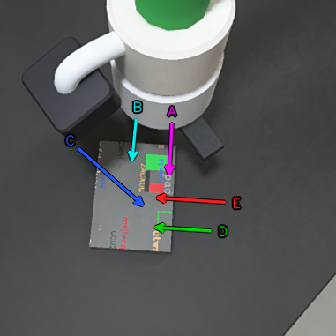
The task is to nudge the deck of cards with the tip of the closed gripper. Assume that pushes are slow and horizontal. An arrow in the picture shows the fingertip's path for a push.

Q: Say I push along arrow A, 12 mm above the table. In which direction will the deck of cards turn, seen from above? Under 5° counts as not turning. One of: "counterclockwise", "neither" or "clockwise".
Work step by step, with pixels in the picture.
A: The push goes from (171, 123) to (169, 173).
In the picture, it goes mostly down.
The center of mass is at (134, 197).
The push's line passes right of the center of mass.
Pushing down, right of the center of mass, turns it clockwise.
Answer: clockwise
